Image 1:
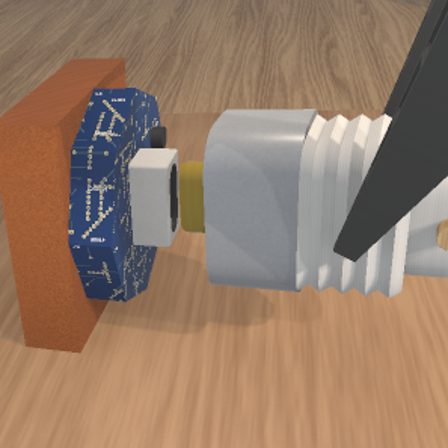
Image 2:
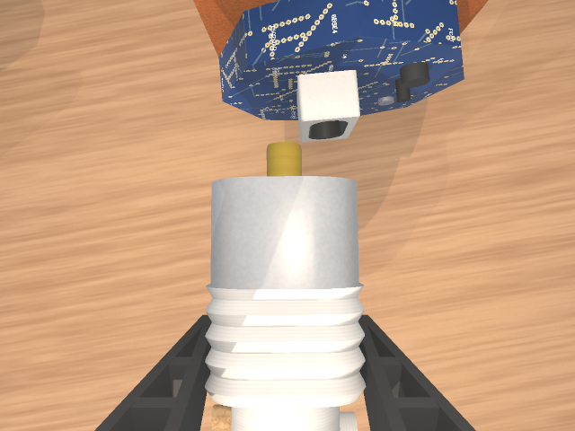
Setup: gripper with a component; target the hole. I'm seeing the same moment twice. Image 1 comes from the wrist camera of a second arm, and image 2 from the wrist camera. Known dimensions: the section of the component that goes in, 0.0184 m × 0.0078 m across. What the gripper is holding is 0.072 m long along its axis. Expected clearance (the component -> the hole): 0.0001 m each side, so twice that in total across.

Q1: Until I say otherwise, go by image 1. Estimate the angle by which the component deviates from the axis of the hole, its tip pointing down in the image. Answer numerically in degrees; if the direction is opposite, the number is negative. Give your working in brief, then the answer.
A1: Tip at [183, 197]
50 mm back along its center line: [398, 205]
If it were straight, that would be at [397, 206]
The difference has a component of 0.5 px up in the image
At about 4.44 px/mm, that's 0.5 / 4.44 = 0.1 mm
Its back end leans asin(0.1 / 50) = 0° that way
Answer: 0
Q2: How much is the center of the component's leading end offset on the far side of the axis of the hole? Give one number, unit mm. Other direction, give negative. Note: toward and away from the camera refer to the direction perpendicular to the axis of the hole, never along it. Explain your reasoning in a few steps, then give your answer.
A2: Image 1: tip at [183, 197], hole at [174, 198]
Image 2: tip at [284, 150], hole at [327, 130]
Let g be the gap along the axis, d the offset away from image 1's camera, and s the offset downward in image 1
s ≈ -0.5 mm
In image 1 it looks 2.5 mm out along the axis: 0.98 g + 0.2 d = 2.5
In image 2 it looks -10.5 mm across the axis (right is positive): 0.87 d - 0.5 s = -10.5
Solving: g = 5.1 mm, d = -12.4 mm
Answer: -12.4
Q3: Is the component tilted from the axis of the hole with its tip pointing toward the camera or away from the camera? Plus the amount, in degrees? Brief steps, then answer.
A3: If it were straight, the component would be seen about 79° from end-on
It's seen about 74° from end-on
Its back end leans 79 - 74 = 5° toward the camera, so its tip points away from the camera
Answer: Away, 5 degrees
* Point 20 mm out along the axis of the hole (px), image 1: [248, 201]
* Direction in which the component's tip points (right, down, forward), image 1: [-0.91, -0.10, 0.40]
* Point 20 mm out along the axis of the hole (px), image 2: [334, 211]
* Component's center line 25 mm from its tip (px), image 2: [284, 257]
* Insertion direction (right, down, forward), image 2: [-0.08, -1.00, 0.04]
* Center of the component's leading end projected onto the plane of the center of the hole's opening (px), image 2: [282, 129]
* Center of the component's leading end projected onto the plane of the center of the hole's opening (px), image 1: [164, 196]
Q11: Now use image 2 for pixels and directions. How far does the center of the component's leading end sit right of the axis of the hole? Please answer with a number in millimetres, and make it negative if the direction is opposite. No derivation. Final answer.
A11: -10.8
